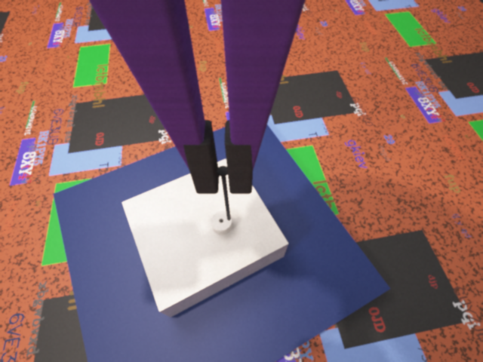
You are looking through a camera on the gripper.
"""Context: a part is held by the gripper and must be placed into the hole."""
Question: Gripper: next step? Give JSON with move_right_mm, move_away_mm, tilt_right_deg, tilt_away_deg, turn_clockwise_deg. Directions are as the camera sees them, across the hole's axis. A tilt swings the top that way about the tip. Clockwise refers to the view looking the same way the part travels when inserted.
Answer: {"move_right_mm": -4.5, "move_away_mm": 8.1, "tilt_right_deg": 0, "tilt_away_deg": 0, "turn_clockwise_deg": 0}
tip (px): (229, 220)
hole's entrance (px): (221, 220)
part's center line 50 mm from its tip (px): (223, 172)
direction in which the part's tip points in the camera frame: [0.00, 0.51, 0.86]
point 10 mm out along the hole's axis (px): (220, 213)
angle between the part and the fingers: 0°
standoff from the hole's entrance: 15.9 mm
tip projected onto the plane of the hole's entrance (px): (230, 231)
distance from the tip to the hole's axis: 9.3 mm
